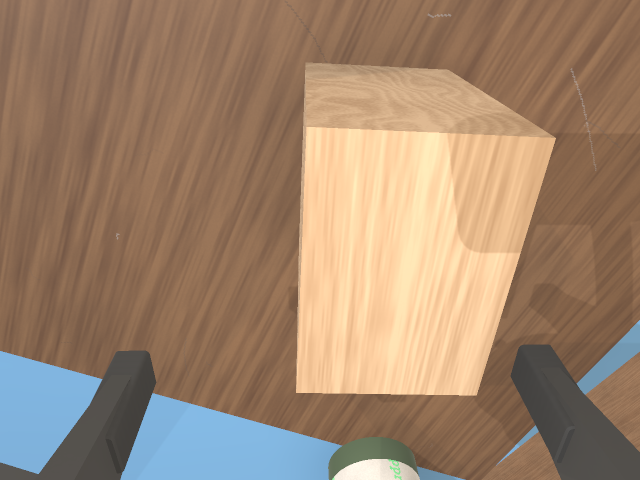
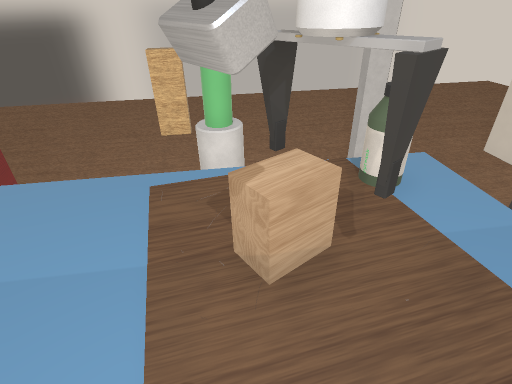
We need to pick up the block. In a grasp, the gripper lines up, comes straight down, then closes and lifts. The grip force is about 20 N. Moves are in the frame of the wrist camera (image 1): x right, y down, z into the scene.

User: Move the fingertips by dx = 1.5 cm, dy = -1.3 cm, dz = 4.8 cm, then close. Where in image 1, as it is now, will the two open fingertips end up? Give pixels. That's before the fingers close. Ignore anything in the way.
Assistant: (236, 299) and (500, 296)

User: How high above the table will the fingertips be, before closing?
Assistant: 4.0 cm

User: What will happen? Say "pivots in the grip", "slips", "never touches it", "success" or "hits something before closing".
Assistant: success

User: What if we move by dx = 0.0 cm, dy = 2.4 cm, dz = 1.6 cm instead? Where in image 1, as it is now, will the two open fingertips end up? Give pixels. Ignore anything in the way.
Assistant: (171, 428) and (493, 422)
